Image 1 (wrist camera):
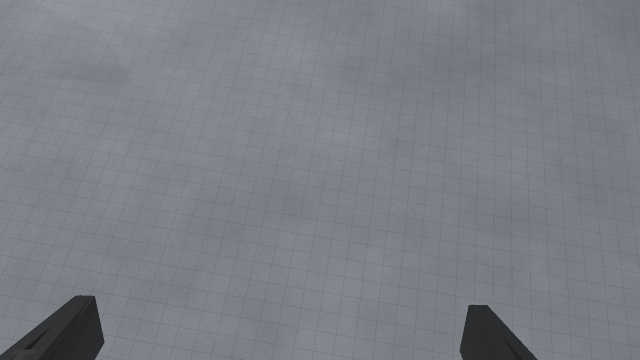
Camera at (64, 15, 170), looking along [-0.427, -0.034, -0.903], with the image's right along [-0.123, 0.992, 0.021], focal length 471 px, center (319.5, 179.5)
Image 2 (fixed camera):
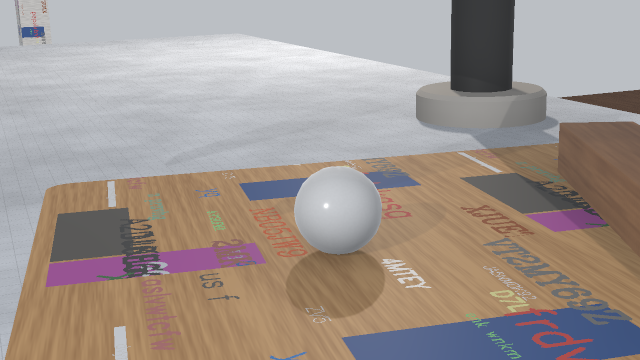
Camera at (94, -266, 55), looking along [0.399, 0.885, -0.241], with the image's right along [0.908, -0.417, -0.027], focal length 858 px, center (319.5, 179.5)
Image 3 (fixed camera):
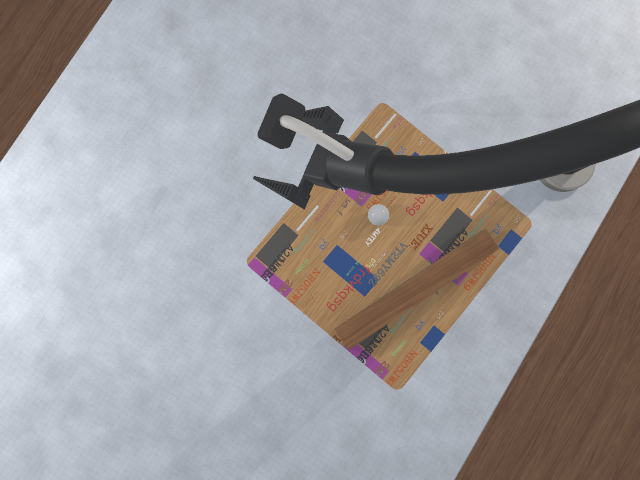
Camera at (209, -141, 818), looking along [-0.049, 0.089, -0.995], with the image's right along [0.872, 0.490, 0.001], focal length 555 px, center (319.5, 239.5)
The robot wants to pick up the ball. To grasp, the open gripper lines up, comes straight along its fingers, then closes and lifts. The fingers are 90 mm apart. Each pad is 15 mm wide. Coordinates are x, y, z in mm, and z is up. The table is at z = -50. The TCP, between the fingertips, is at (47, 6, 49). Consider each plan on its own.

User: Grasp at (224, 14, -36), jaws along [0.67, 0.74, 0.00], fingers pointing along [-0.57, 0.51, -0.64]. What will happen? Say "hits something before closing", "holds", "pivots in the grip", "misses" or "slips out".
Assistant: holds

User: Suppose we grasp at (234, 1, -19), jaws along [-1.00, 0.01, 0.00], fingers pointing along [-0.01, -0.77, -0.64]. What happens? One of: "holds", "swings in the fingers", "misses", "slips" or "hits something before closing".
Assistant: slips

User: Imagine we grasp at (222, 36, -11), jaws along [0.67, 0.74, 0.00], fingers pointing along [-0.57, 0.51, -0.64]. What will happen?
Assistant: The fingers miss it, and close on air.

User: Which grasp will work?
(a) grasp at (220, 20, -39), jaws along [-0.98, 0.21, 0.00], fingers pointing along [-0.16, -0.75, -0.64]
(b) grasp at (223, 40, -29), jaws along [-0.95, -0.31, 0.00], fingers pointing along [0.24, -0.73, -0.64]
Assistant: (a)
